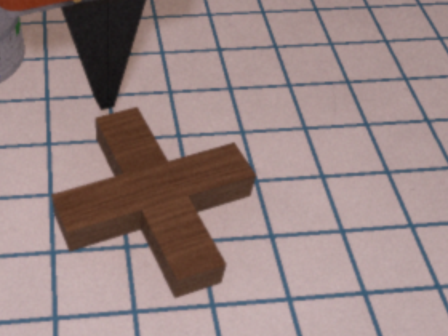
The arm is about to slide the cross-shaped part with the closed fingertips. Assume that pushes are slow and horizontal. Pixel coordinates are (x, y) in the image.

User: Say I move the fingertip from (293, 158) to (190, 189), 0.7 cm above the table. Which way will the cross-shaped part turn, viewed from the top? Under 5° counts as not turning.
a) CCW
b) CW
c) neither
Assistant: c
